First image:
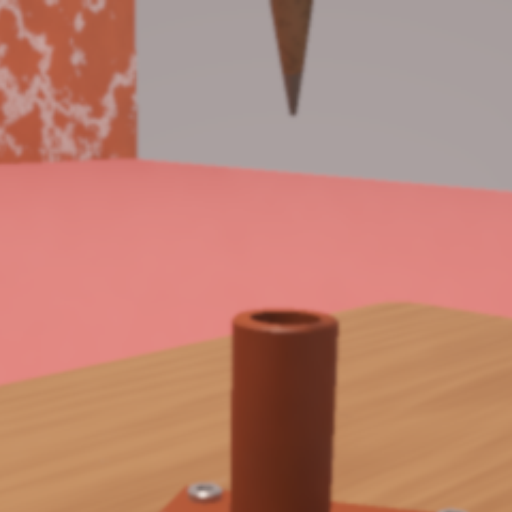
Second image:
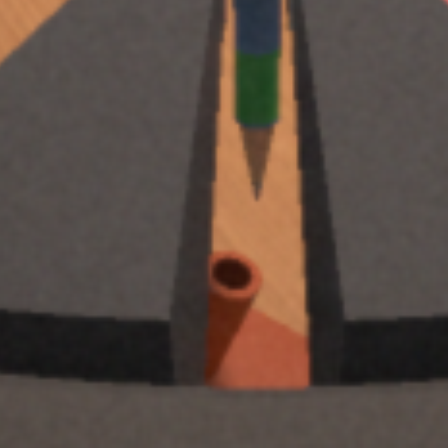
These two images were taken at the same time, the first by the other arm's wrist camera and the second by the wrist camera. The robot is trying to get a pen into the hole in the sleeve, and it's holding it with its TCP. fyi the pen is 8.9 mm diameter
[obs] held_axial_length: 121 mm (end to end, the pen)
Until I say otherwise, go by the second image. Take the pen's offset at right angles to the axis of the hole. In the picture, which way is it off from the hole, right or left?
left
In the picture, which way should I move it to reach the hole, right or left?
right
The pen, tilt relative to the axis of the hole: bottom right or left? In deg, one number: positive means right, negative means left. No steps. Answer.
17
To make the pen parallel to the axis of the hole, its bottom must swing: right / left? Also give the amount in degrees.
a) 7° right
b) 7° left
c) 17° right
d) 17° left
d
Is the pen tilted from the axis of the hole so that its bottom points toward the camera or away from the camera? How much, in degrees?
Toward, 1°
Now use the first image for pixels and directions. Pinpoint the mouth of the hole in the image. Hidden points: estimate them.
(285, 317)
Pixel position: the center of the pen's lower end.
(293, 114)
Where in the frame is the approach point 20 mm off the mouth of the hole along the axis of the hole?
(289, 160)
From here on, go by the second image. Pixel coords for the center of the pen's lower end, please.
(257, 199)
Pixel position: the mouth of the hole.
(232, 273)
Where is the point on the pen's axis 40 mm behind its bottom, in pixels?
(257, 32)
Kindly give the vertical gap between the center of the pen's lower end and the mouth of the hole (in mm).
25.5 mm
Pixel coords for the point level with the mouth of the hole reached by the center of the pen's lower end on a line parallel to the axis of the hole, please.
(225, 272)
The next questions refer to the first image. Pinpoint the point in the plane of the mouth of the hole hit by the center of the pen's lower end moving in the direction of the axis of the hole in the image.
(287, 320)
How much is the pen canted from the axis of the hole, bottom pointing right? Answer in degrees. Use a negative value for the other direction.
2
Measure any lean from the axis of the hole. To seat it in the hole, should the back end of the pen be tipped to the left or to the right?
right
